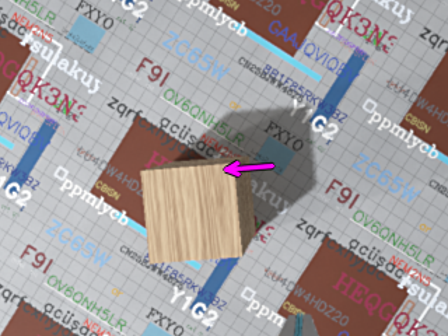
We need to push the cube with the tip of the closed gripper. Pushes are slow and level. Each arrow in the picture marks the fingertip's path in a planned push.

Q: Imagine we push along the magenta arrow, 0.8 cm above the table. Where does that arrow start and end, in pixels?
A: From [272, 166] to [226, 169]

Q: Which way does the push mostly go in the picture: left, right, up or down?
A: left

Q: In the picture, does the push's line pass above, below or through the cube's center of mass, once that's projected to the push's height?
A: Above it

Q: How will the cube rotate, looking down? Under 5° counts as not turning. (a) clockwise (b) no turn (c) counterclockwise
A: c
